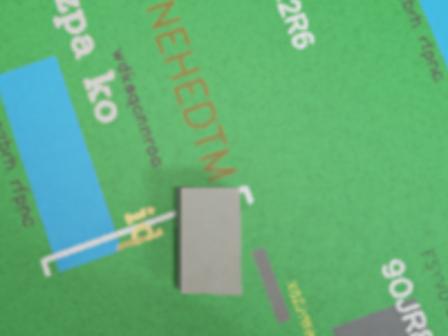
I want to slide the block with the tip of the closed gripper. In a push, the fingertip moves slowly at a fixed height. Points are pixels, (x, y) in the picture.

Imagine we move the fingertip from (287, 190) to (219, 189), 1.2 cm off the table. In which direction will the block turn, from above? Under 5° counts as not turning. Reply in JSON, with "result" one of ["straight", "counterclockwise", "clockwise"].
{"result": "counterclockwise"}
